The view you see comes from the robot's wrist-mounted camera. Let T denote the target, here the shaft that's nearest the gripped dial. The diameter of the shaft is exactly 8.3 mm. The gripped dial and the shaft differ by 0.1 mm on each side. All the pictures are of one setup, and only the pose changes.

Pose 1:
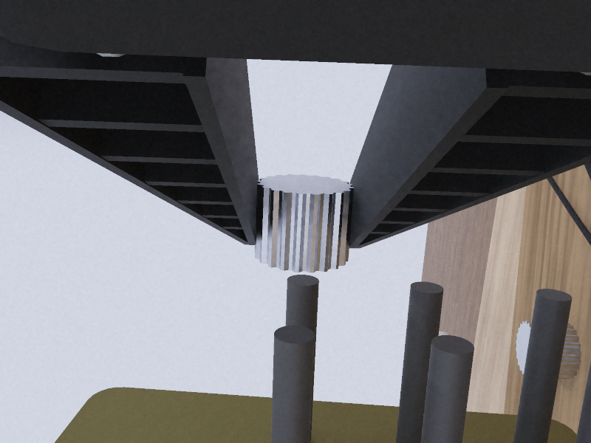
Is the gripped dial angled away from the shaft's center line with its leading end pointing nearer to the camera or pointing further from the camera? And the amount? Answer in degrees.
1.3° further
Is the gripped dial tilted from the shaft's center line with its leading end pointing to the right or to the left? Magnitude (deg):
0.7° left
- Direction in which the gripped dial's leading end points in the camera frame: [-0.05, 0.96, 0.27]

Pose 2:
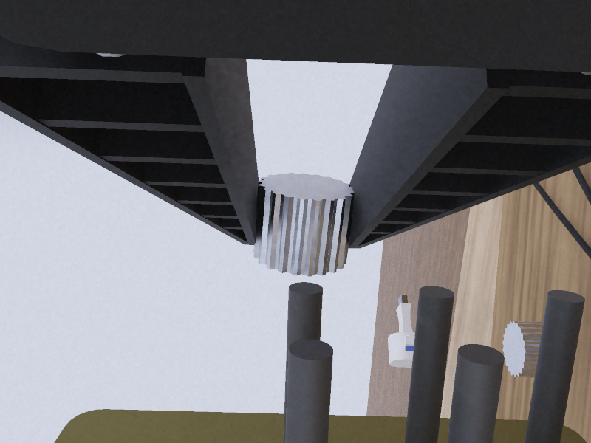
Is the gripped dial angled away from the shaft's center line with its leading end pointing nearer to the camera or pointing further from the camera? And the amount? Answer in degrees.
5.5° further
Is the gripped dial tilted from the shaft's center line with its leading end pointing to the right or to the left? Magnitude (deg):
3.2° left
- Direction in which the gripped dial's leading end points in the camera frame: [-0.09, 0.94, 0.33]

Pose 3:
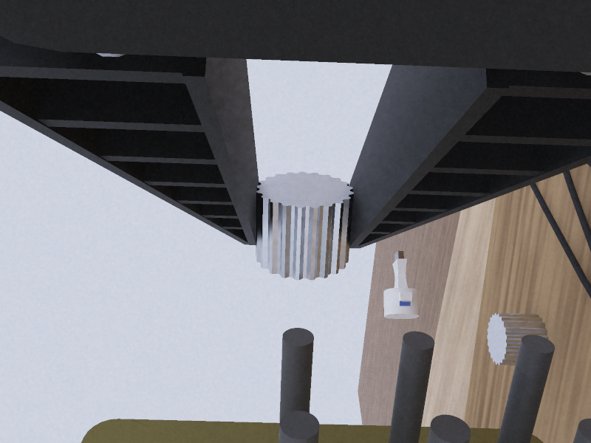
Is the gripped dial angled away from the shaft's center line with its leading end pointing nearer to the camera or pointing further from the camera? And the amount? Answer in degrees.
2.2° further
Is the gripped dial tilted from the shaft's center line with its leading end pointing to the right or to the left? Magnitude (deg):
0.4° right
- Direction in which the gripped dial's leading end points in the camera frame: [-0.03, 0.91, 0.42]

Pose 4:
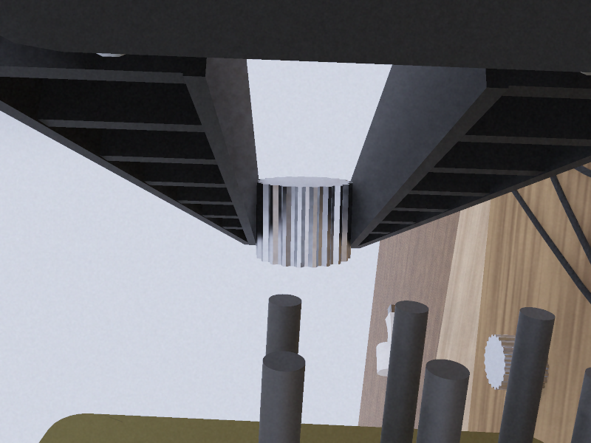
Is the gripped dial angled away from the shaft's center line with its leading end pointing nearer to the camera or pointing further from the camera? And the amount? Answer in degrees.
2.7° nearer
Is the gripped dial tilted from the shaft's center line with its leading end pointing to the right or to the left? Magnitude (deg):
2.9° right
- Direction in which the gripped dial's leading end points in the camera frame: [-0.01, 0.98, 0.18]

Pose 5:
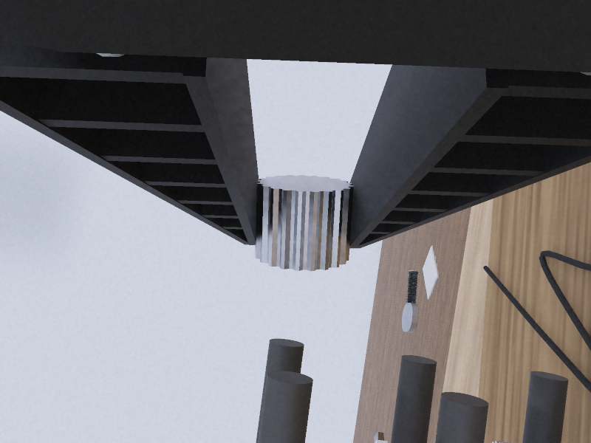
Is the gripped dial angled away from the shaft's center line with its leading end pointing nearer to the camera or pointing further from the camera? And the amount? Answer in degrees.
15.6° further
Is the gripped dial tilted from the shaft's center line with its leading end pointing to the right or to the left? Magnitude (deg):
5.0° right
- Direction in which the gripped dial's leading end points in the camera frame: [-0.04, 0.97, 0.24]

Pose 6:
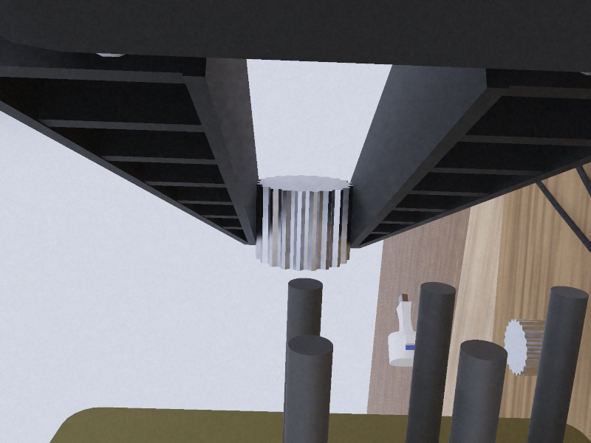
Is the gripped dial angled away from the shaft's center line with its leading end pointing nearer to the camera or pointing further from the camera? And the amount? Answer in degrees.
0.1° nearer
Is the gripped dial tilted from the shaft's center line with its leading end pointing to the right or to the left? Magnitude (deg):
0.7° right
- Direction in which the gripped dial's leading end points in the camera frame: [-0.02, 0.97, 0.24]

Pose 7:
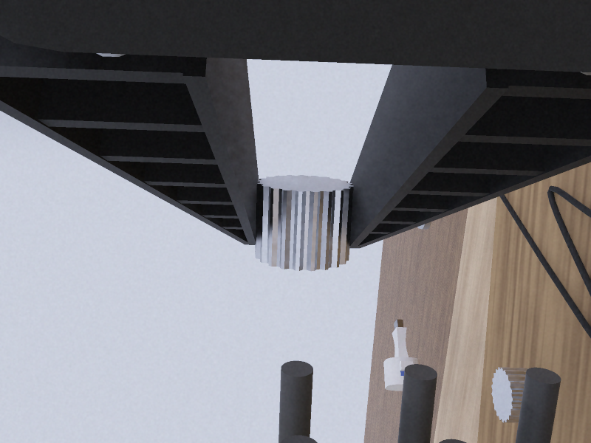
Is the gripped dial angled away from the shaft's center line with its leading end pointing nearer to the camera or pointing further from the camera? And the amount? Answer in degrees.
0.0°
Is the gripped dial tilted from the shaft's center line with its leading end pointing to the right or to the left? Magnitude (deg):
0.0°
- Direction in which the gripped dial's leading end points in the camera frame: [-0.04, 0.97, 0.24]

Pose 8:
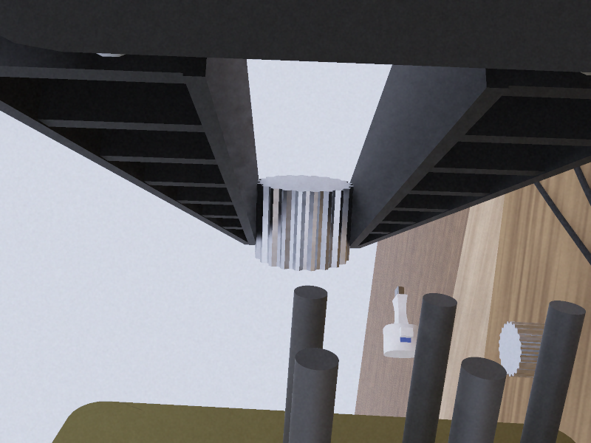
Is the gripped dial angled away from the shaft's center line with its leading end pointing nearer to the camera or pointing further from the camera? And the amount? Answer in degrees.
1.8° nearer
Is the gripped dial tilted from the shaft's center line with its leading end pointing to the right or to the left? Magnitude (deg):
1.9° right
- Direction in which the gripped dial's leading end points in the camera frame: [-0.04, 0.97, 0.24]
